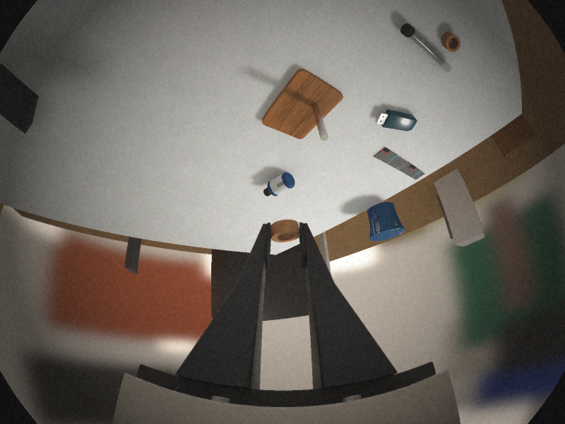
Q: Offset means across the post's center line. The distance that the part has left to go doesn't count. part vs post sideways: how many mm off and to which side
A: 36.1 mm, left
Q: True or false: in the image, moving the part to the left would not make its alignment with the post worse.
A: False
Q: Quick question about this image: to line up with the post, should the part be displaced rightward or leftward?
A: It should be displaced rightward.
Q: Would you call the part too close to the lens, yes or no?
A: No
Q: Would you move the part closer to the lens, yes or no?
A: Yes
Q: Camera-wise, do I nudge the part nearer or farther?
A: nearer
